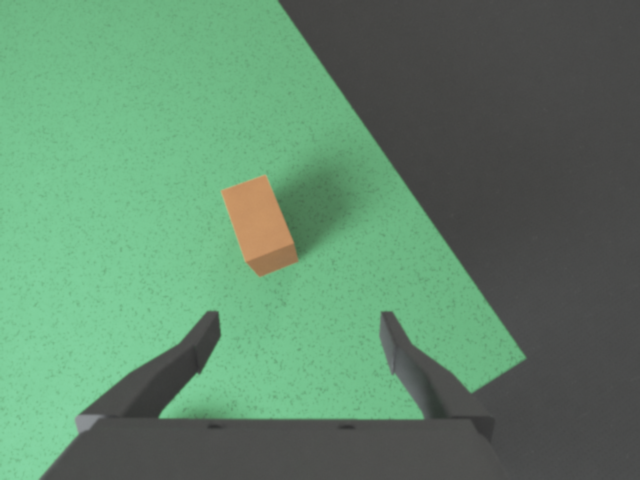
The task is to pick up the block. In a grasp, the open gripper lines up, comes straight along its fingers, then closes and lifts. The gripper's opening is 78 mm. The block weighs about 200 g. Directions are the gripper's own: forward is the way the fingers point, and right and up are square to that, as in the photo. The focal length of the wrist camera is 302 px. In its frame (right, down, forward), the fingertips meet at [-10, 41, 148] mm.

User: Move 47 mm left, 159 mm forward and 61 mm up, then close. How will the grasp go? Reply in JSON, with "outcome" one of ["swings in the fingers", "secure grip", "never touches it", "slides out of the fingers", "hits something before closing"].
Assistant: {"outcome": "never touches it"}

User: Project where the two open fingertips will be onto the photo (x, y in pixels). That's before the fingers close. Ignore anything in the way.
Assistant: [218, 175] and [301, 175]

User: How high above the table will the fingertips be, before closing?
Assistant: 72 mm

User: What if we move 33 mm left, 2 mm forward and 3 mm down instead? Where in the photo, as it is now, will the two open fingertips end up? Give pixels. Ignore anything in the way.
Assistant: [157, 326] and [313, 326]

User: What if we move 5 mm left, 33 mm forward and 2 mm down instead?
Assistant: [230, 297] and [361, 297]

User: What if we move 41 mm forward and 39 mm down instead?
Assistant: [245, 341] and [364, 342]

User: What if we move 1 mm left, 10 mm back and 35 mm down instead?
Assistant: [218, 397] and [377, 397]

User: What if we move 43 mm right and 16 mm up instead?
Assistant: [308, 293] and [473, 294]

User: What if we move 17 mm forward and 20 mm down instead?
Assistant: [233, 338] and [371, 339]

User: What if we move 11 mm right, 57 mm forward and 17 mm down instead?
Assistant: [265, 300] and [378, 300]
